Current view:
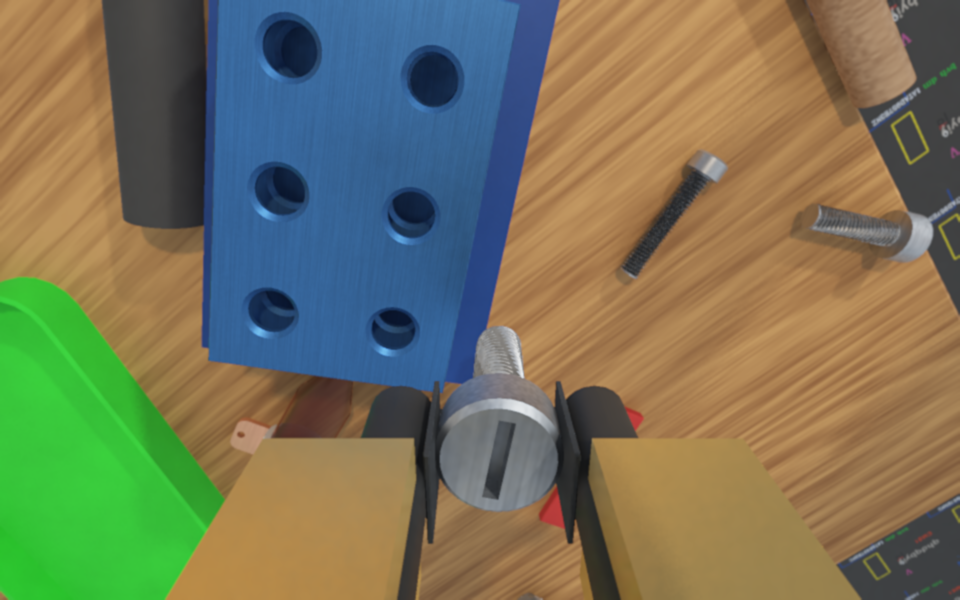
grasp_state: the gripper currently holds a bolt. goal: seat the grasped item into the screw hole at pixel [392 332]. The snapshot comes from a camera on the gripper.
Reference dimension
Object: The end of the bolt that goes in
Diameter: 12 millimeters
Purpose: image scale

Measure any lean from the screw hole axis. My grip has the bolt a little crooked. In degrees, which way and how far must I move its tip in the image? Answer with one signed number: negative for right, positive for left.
6°

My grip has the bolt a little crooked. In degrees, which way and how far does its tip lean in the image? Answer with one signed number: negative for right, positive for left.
-6°

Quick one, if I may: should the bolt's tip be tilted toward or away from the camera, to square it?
Toward

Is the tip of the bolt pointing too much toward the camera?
No

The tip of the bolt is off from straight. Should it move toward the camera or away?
toward

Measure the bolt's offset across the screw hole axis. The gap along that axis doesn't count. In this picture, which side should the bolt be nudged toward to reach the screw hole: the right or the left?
It should be nudged toward the left.

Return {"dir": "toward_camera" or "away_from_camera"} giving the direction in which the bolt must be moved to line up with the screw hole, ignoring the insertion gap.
{"dir": "away_from_camera"}
